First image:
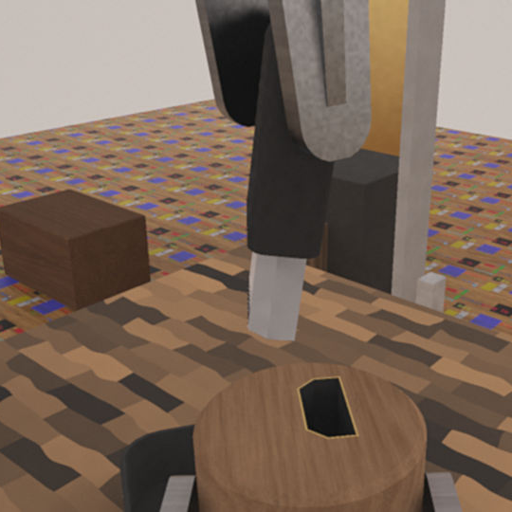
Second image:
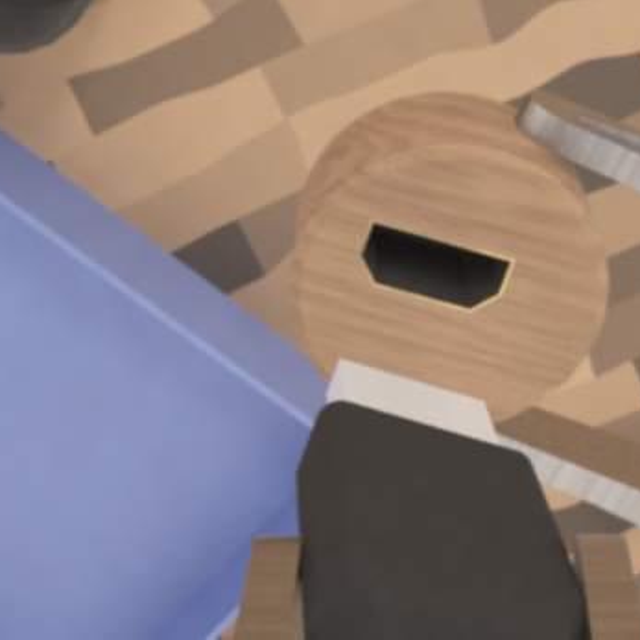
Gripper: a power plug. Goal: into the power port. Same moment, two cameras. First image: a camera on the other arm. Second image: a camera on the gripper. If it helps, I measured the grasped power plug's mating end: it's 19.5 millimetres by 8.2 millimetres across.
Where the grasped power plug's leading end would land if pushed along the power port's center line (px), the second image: (398, 329)
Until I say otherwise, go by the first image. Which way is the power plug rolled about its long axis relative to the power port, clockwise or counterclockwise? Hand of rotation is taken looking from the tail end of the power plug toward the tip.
Clockwise
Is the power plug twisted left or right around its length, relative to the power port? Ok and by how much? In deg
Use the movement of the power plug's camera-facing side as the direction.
Left, 3°
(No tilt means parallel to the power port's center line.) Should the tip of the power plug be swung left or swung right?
It should be swung right.
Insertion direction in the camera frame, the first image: [0.00, 0.92, 0.39]
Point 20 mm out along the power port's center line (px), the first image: (324, 317)
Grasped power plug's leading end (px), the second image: (401, 408)
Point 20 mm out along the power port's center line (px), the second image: (439, 340)
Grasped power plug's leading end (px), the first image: (269, 313)
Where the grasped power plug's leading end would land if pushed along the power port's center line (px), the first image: (272, 406)
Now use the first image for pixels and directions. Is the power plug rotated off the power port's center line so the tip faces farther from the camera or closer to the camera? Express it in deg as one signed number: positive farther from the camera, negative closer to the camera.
1
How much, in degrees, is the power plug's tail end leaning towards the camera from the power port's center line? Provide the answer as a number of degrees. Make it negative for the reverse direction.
1
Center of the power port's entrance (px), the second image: (432, 269)
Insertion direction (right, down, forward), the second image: [-0.06, -0.36, 0.93]
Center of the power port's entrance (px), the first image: (325, 406)
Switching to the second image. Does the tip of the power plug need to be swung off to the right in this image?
Yes.
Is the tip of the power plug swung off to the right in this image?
No.
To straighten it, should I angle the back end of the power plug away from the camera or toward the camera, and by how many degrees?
Away from the camera, 7 degrees
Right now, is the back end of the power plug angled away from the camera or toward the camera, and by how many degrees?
Toward the camera, 7 degrees
